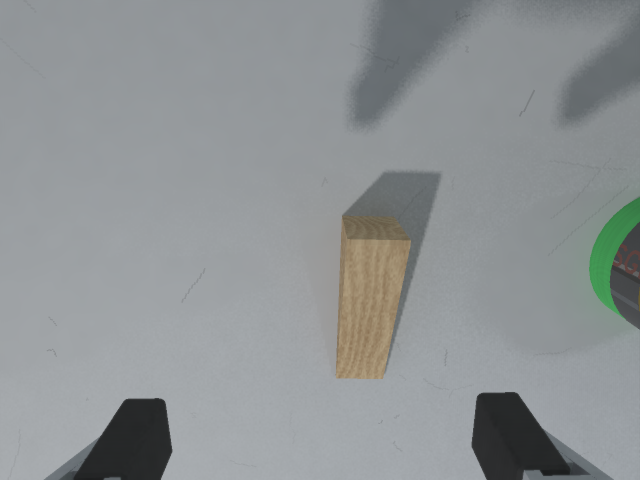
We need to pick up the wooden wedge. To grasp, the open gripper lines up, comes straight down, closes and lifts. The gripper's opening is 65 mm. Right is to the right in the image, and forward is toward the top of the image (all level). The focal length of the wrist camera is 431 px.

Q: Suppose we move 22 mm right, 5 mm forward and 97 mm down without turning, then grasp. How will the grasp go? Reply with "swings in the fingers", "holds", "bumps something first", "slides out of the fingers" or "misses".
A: holds

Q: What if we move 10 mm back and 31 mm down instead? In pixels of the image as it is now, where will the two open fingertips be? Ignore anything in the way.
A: [208, 379] and [432, 375]

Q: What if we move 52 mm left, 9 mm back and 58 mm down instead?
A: [77, 330] and [264, 327]

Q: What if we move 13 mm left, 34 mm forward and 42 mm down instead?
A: [160, 222] and [389, 218]

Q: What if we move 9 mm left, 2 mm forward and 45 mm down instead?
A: [187, 318] and [395, 315]
